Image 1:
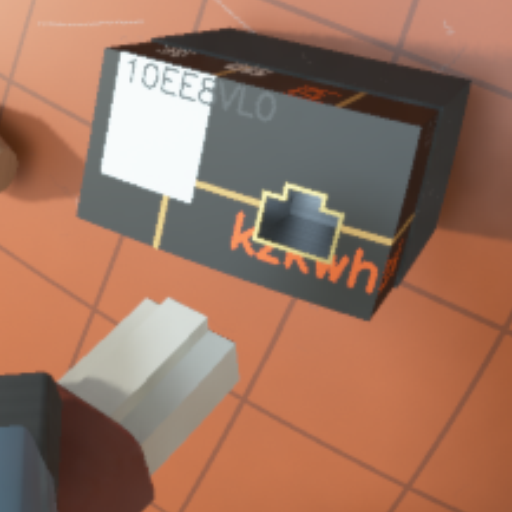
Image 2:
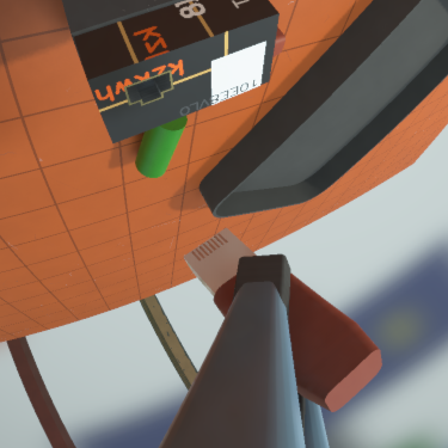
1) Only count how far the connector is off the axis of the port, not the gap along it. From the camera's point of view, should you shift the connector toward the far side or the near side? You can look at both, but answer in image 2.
The near side

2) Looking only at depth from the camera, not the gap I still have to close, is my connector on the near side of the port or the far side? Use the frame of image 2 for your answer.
It's on the far side.

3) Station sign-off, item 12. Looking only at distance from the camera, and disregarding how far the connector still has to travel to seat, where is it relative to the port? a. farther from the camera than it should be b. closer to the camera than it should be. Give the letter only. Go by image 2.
a

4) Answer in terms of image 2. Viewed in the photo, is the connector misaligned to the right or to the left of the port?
Left

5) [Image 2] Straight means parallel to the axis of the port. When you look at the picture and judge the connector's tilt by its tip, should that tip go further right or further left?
The tip should go further right.

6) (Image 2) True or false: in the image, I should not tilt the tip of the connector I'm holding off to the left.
True

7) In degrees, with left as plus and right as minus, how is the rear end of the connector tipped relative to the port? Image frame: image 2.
-11.6°

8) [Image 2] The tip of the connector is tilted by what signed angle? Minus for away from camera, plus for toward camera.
-28.6°
